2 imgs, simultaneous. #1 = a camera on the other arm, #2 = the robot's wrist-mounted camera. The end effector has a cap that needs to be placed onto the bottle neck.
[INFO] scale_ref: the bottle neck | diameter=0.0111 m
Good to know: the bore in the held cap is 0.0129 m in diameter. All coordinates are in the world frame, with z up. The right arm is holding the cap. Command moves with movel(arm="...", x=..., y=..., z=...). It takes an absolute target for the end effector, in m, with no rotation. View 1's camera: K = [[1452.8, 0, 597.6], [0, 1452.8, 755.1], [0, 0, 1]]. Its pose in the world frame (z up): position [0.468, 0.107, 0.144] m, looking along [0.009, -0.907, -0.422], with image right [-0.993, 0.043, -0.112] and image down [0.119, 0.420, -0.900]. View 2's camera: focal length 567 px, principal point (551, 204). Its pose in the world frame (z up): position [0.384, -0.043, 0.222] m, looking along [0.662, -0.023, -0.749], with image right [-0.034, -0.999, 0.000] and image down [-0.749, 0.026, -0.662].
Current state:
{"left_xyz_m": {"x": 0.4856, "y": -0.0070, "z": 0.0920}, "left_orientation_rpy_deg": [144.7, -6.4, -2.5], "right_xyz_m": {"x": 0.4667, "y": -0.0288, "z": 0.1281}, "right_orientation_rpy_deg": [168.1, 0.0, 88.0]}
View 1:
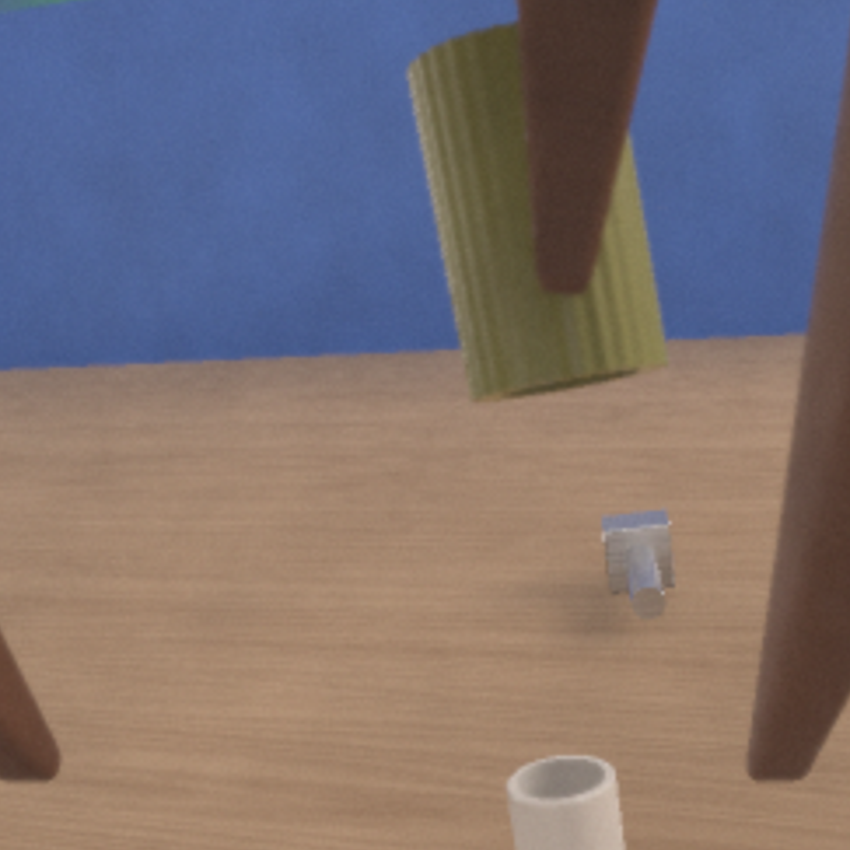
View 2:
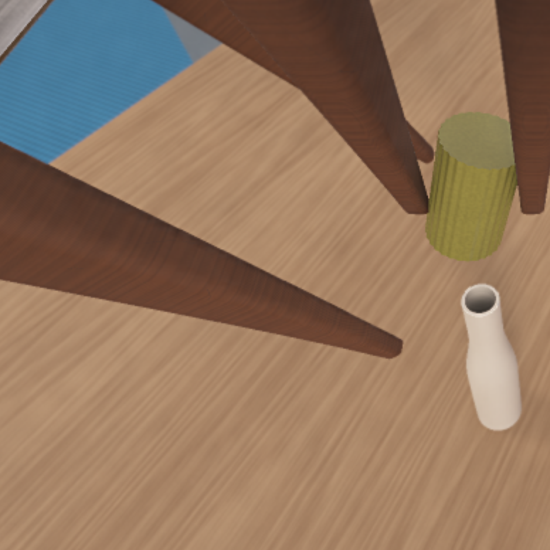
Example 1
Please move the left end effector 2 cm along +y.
movel(arm="left", x=0.4856, y=0.0130, z=0.0920)
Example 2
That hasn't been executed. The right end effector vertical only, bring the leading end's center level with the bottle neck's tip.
movel(arm="right", x=0.4667, y=-0.0288, z=0.0894)
